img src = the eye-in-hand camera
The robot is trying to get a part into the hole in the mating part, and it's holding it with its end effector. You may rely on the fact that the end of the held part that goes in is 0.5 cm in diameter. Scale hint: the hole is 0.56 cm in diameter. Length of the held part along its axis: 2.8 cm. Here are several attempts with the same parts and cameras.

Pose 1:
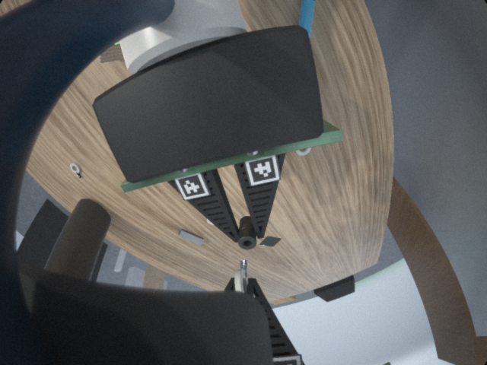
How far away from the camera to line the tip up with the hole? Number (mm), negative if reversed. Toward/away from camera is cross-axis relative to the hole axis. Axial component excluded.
-4.1
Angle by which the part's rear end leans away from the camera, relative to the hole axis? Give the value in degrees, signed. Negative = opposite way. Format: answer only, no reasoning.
-1
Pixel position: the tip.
[243, 261]
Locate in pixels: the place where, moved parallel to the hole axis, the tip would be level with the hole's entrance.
[243, 248]

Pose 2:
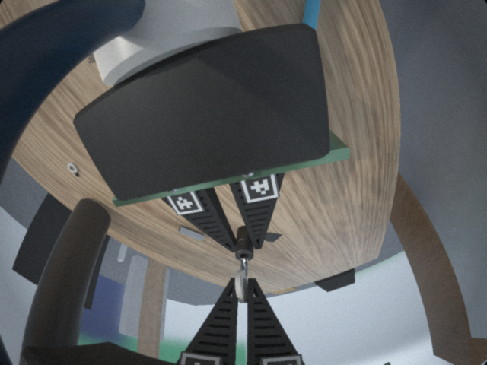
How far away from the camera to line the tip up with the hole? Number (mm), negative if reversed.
2.2
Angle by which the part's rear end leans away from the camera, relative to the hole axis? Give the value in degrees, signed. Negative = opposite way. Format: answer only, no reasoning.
1
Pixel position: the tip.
[244, 260]
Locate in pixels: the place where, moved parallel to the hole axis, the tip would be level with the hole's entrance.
[244, 254]
